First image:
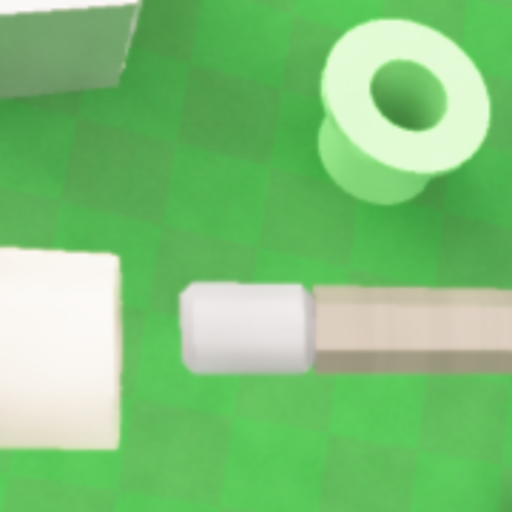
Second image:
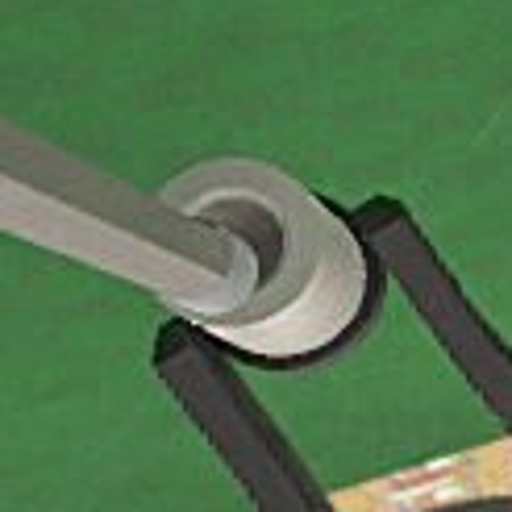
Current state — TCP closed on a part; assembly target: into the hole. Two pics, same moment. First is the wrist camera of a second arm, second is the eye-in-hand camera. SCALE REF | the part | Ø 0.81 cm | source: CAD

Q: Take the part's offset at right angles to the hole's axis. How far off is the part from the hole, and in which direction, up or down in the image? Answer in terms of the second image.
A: 4.0 mm down
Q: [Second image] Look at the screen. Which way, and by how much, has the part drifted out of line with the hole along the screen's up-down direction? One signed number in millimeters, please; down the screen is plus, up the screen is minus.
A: +4.0 mm
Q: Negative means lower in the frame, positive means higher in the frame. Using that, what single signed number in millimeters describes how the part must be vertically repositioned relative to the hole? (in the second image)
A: +4.0 mm
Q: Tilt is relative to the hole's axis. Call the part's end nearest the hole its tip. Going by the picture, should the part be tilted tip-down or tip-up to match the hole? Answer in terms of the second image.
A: tip-down
